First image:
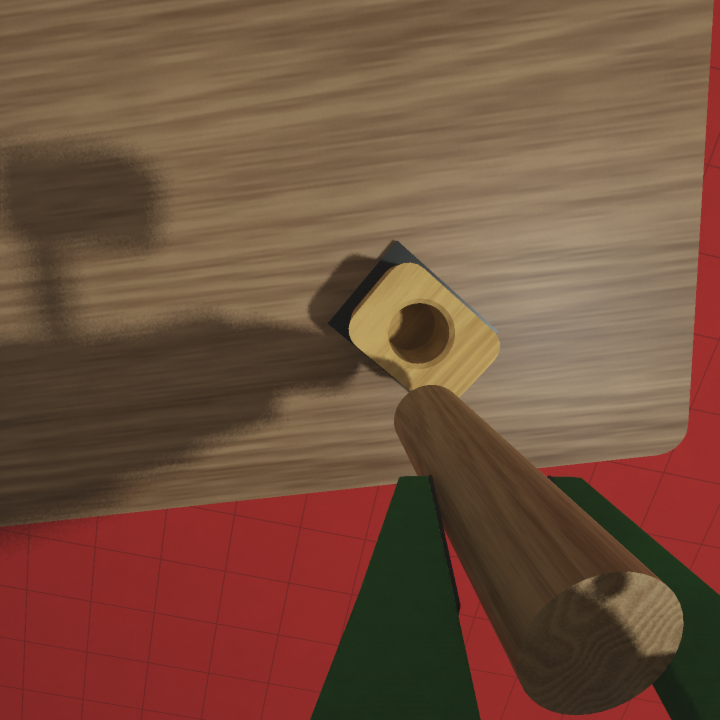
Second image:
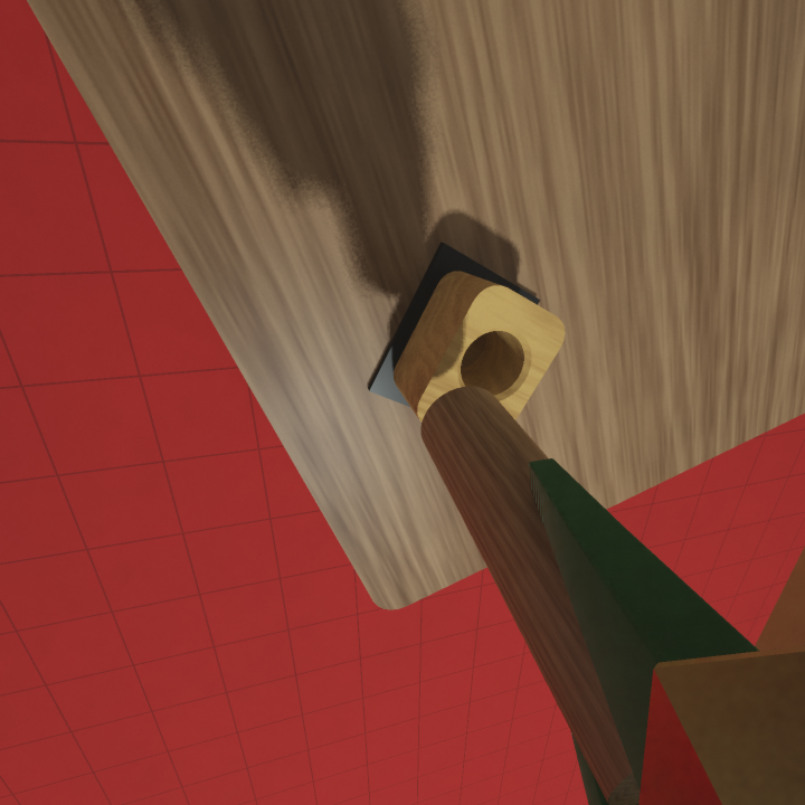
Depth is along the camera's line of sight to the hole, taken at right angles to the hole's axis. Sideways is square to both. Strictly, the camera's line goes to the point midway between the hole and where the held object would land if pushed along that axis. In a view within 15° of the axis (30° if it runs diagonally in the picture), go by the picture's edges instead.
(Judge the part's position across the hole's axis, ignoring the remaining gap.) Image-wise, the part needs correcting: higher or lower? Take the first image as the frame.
Higher
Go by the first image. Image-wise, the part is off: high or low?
Low
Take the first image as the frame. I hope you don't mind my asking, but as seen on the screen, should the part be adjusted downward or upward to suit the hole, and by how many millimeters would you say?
Upward, 24.7 mm
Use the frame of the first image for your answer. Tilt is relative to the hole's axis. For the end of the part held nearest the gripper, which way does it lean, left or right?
right
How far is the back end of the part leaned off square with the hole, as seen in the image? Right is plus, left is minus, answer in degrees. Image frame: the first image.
7°
